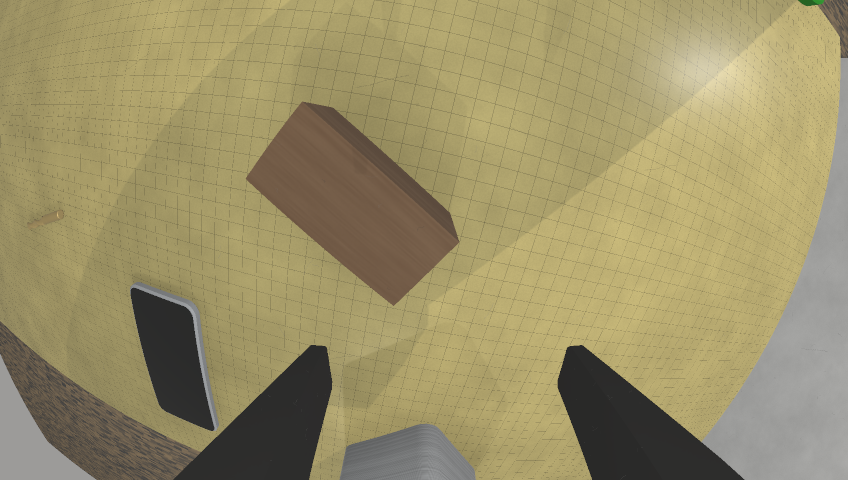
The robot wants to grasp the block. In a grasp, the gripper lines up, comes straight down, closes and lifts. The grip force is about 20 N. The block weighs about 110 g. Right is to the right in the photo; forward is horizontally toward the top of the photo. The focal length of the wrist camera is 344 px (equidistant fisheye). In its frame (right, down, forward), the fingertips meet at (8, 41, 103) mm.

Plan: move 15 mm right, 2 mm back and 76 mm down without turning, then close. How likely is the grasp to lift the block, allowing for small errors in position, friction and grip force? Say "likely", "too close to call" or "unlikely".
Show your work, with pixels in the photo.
Open fingertips: (394, 275) and (537, 276)
Their height above the table: 24 mm
Way in: a finger hits the block at (383, 284).
Answer: unlikely

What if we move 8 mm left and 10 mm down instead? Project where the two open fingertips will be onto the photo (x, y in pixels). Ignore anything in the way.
(314, 346) and (532, 349)

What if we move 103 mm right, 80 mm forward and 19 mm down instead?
(639, 114) and (760, 147)
